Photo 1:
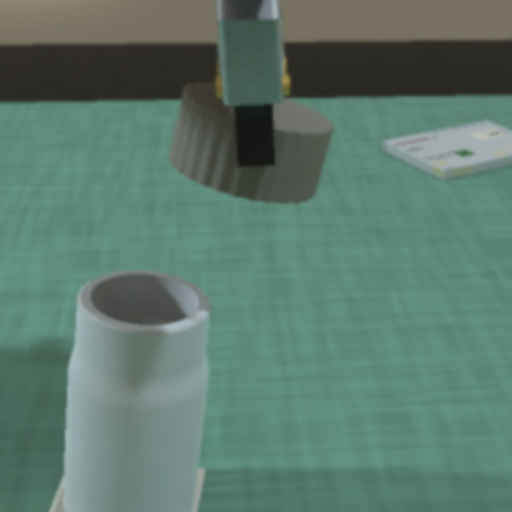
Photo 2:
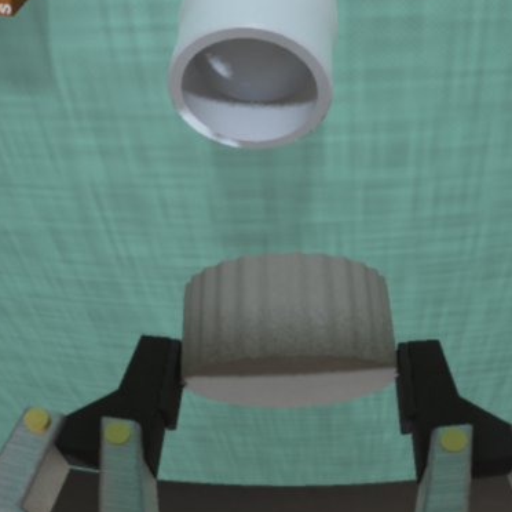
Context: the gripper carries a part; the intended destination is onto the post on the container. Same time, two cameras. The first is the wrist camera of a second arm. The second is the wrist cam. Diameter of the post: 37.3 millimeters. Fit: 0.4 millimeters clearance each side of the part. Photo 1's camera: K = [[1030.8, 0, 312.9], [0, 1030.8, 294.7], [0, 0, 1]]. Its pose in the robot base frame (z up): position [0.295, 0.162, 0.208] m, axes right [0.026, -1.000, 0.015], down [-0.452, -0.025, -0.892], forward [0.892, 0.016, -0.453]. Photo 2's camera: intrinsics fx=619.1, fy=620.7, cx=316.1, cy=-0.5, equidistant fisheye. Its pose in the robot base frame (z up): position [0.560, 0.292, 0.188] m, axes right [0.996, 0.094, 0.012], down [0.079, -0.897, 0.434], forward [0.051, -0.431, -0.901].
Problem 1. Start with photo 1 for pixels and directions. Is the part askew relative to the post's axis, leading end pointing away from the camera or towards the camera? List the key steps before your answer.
Leading end at x=242, y=174
10 mm back along its center line: x=251, y=140
If it were straight, that would be at x=246, y=140
The difference has a component of 0.7 px away from the camera
At about 1.21 px/mm, that's 0.7 / 1.21 = 0.6 mm
Its tail end leans asin(0.6 / 10) = 3° that way, so its leading end points towards the camera
=> Towards

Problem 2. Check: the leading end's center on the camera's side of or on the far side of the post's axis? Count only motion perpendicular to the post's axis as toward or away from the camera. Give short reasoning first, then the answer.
Photo 1: leading end at x=242, y=174, post at x=145, y=298
Photo 2: leading end at x=286, y=296, post at x=249, y=93
Let g be the gap along the axis, d the offset away from photo 1's camera, and s the offset to the right in photo 1
s ≈ 23.7 mm
In photo 1 it looks 36.3 mm out along the axis: 0.88 g + 0.47 d - 0.02 s = 36.3
In photo 2 it looks 12.4 mm across the axis (right is positive): 0.99 d + 0.16 s = 12.4
Solving: g = 37.1 mm, d = 8.7 mm
=> Far side

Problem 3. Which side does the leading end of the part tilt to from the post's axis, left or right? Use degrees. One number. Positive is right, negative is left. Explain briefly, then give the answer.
Leading end at x=242, y=174
10 mm back along its center line: x=251, y=140
If it were straight, that would be at x=246, y=140
The difference has a component of 4.5 px right
At about 3.67 px/mm, that's 4.5 / 3.67 = 1.2 mm
Its tail end leans asin(1.2 / 10) = 7° that way, so its leading end points left
=> -7
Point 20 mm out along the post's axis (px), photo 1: x=149, y=234
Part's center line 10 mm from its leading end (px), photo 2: x=287, y=340
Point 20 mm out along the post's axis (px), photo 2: x=240, y=160
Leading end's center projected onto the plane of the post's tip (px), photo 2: x=291, y=165
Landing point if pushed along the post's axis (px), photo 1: x=228, y=292

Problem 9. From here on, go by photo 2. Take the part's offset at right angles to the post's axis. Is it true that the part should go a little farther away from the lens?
No

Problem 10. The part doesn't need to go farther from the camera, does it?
No, it doesn't.
